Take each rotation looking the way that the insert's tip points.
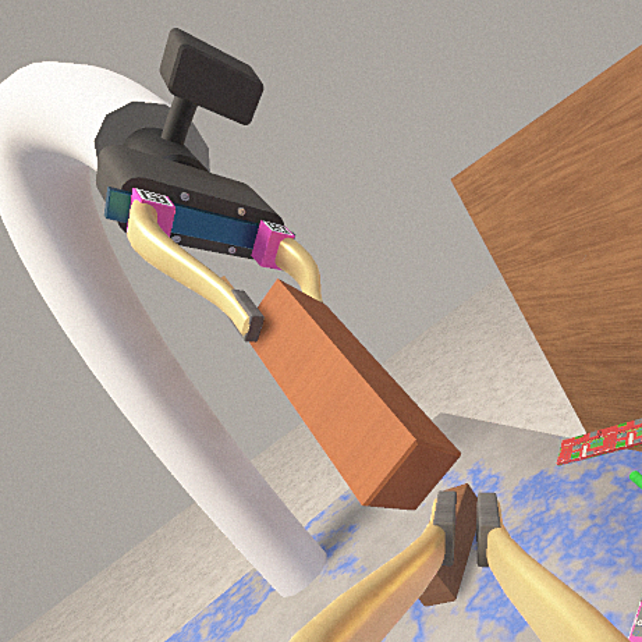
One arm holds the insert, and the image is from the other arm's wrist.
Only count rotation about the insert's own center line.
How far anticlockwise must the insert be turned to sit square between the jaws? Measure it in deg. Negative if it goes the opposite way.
-19
